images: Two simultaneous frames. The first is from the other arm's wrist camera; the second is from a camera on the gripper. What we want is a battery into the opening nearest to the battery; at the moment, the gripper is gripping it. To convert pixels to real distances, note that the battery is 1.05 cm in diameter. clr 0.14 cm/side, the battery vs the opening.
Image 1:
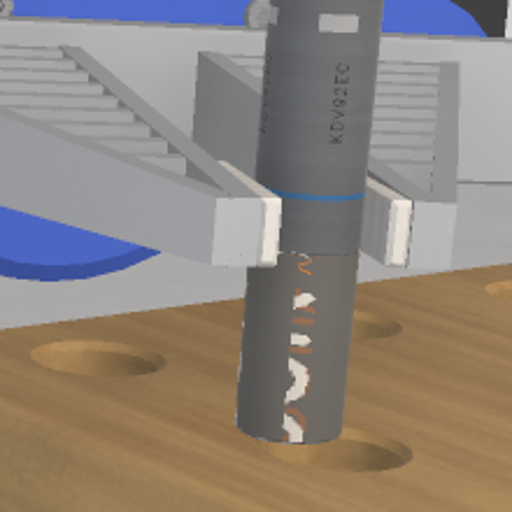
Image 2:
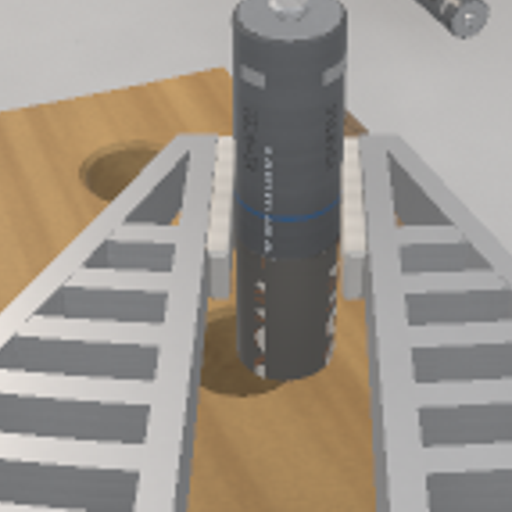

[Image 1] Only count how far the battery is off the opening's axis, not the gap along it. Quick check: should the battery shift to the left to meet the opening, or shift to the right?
It should shift to the right.
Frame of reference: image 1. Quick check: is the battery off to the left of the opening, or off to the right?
It's off to the left.
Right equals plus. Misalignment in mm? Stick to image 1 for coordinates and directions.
-5 mm
